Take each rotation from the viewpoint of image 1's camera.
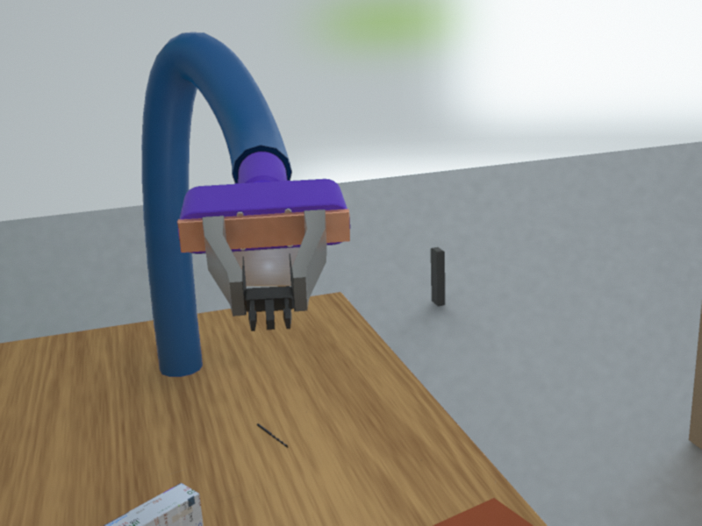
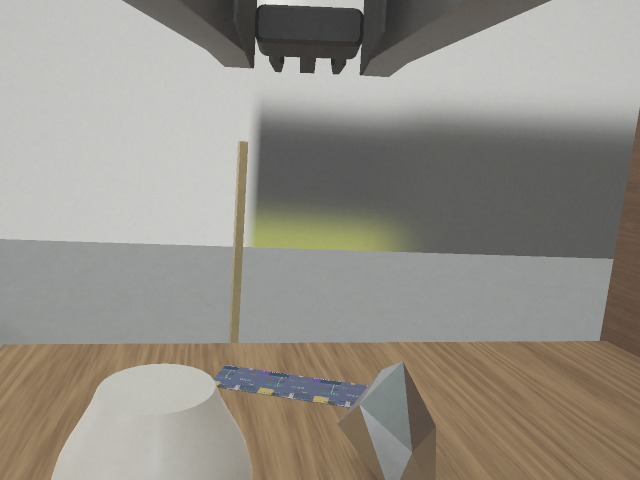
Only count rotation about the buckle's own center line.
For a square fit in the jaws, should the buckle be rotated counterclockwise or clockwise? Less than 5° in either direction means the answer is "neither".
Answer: neither
